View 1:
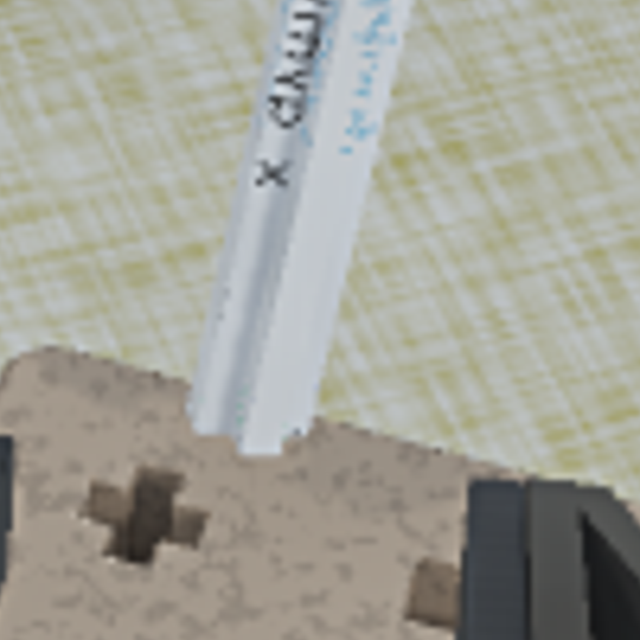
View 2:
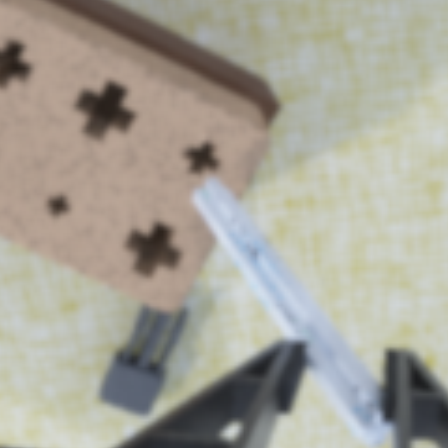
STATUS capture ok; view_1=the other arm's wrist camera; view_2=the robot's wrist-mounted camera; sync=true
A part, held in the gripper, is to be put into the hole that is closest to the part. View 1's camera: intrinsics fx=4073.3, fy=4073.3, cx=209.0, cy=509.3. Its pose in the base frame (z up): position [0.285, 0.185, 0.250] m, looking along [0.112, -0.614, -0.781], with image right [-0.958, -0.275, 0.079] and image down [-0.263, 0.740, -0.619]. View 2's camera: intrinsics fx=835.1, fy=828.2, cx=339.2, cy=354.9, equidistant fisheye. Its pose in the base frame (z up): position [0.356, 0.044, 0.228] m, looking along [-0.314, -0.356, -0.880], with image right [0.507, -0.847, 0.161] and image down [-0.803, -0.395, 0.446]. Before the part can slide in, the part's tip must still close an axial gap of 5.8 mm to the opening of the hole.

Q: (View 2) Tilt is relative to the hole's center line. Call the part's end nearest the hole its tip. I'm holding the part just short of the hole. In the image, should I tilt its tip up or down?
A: Down

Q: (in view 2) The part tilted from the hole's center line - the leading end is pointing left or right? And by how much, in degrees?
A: left, 16.2°

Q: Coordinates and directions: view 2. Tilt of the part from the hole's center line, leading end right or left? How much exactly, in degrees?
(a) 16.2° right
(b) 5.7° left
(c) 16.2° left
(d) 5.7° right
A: c

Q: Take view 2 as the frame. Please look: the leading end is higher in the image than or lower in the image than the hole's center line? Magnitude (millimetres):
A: lower, 6.6 mm

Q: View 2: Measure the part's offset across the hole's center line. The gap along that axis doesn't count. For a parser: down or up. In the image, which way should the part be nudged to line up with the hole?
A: up

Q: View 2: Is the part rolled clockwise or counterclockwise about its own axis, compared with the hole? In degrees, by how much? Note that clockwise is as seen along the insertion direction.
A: counterclockwise, 26.5°

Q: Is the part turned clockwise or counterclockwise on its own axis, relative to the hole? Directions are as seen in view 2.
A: counterclockwise
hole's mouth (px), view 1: (143, 513)
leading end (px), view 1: (245, 429)
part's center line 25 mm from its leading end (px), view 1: (324, 88)
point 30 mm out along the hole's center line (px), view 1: (177, 200)
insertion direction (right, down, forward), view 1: [-0.08, 0.62, 0.78]
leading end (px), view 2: (208, 192)
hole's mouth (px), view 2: (202, 158)
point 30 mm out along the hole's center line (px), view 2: (203, 193)
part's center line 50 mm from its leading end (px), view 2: (295, 311)
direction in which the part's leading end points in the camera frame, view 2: [-0.43, -0.57, 0.70]
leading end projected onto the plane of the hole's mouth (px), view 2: (208, 186)
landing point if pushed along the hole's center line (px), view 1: (237, 485)

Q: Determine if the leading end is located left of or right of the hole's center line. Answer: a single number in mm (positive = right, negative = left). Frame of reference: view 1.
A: 5.9

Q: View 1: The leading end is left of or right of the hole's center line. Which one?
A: right
